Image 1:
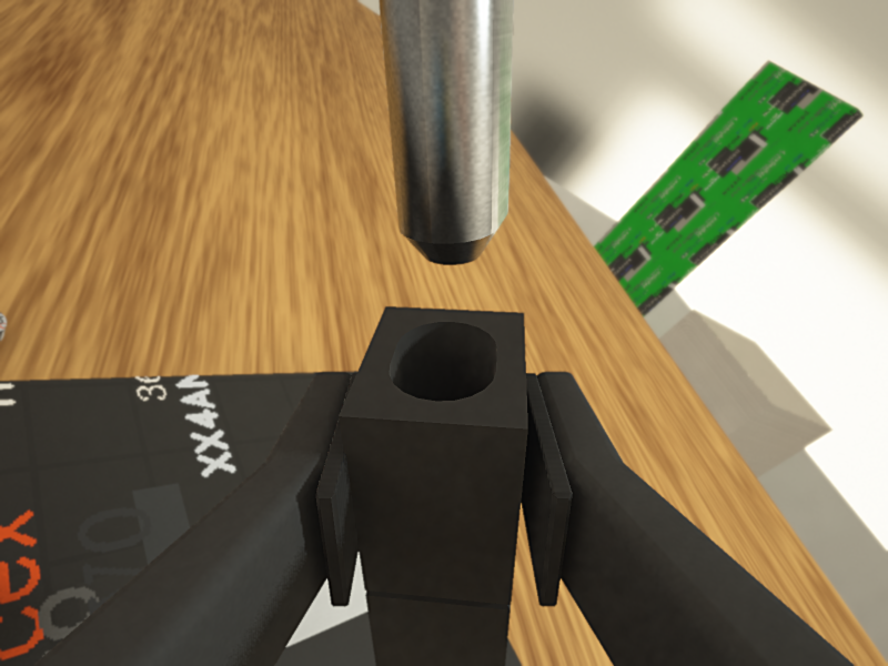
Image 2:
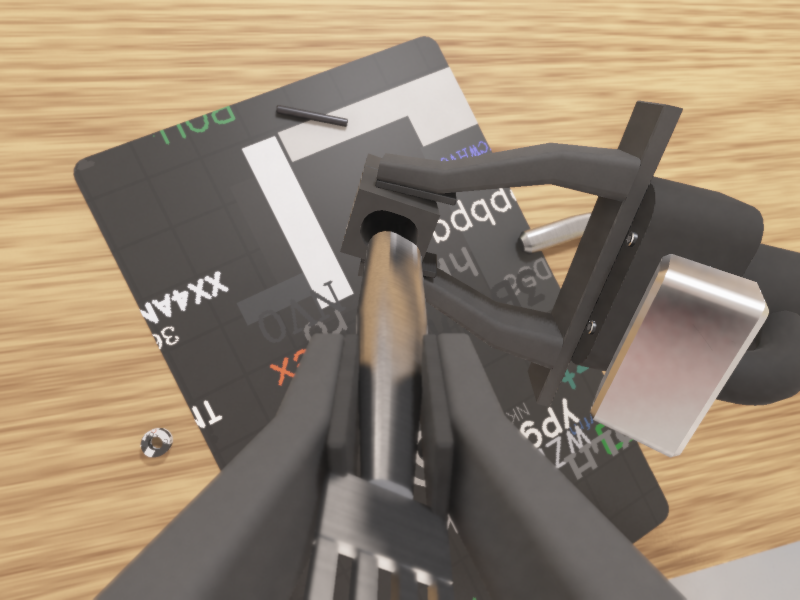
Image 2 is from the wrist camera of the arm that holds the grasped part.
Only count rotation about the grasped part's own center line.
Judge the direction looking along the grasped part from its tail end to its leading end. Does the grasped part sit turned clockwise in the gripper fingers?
Yes

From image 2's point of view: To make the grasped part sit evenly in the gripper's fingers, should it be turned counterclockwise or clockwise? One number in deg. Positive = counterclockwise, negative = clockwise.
+30

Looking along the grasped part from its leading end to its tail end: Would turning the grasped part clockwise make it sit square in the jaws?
Yes
